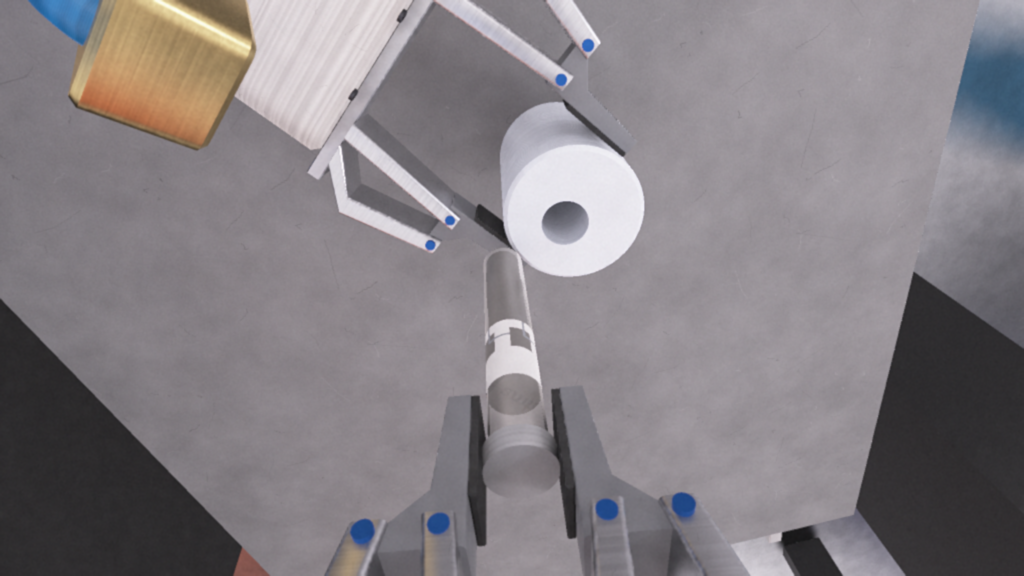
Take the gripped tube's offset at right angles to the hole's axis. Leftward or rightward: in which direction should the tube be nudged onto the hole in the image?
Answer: Rightward
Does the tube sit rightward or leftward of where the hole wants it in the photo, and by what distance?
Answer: Leftward, 28.4 mm
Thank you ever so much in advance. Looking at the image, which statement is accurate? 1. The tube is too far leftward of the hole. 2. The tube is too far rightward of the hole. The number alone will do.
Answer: 1
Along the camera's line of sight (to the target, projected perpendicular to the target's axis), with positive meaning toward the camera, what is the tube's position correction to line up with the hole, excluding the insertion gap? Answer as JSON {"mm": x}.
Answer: {"mm": 11.1}
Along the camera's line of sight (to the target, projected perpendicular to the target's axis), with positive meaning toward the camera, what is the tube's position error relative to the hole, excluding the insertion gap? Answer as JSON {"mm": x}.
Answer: {"mm": -11.1}
